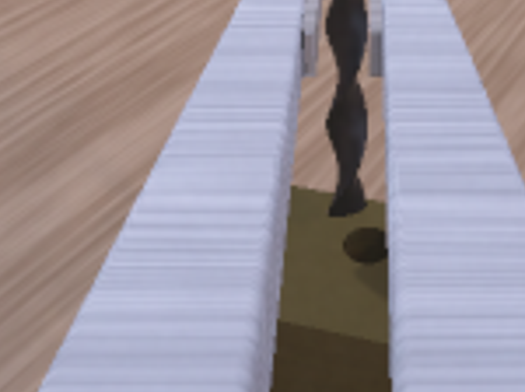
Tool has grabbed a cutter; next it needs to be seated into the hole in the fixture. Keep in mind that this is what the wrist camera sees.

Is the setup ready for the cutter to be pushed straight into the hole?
No. Move the cutter 3.0 mm right. Then guide it straight in.
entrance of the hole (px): x=368, y=244
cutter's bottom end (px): x=347, y=209
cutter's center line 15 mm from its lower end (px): x=346, y=114
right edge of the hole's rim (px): x=393, y=244
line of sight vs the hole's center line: 49.1 degrees
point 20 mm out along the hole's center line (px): x=368, y=122
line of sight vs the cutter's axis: 52.0 degrees
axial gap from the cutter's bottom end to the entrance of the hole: 6.3 mm
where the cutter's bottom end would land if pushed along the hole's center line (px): x=347, y=247
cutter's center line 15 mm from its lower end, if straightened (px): x=346, y=115
